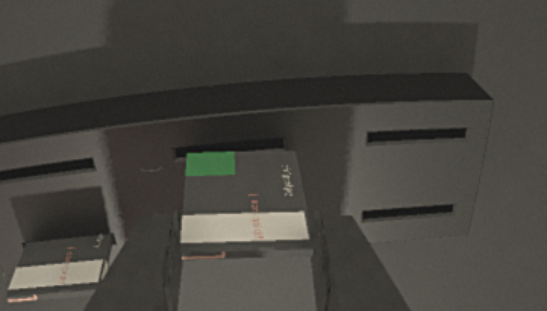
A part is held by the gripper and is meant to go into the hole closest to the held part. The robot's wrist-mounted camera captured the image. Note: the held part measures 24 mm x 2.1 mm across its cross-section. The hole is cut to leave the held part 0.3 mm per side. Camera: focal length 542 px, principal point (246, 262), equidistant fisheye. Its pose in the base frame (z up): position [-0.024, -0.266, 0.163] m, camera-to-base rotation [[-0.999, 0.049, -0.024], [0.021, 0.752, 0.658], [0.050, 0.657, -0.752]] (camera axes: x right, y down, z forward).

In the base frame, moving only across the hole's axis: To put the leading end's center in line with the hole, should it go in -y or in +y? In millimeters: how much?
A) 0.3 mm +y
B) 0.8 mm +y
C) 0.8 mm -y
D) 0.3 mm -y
C
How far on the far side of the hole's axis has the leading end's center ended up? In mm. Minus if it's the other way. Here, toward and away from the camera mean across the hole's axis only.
+0.9
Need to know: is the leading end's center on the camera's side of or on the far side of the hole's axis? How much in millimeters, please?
0.9 mm to the far side
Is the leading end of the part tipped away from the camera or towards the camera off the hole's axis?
Towards
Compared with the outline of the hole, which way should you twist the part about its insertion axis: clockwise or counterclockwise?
Twist it counterclockwise.
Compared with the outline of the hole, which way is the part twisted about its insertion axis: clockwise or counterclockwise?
It's twisted clockwise.
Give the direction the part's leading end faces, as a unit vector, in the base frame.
[-0.01, -0.06, -1.00]
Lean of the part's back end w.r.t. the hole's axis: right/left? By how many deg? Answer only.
1° left
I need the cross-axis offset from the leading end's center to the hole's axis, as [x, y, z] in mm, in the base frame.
[2.6, -0.8, 0.0]
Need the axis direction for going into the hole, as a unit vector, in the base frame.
[0.00, 0.00, -1.00]
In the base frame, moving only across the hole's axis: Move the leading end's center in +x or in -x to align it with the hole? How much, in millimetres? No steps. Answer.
2.6 mm +x
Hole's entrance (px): (229, 149)
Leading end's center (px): (241, 155)
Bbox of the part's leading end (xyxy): [187, 150, 295, 160]
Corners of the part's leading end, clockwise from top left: (187, 152), (295, 150), (294, 157), (187, 160)
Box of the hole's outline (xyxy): [174, 139, 284, 159]
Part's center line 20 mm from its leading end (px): (245, 211)
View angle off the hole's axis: 29°
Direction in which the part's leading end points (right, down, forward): [-0.04, -0.70, 0.71]
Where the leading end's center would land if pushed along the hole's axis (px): (241, 151)
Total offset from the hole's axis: 2.7 mm
